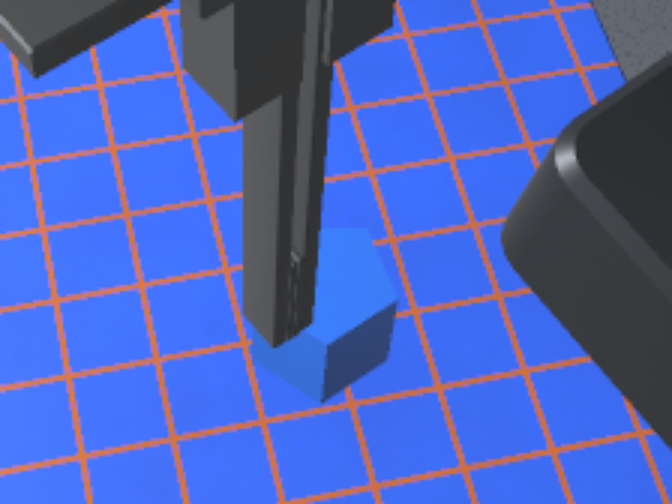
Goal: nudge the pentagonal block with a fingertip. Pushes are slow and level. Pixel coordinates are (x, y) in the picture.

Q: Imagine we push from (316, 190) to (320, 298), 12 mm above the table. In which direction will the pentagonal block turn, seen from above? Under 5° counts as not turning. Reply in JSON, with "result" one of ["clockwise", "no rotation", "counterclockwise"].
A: {"result": "no rotation"}
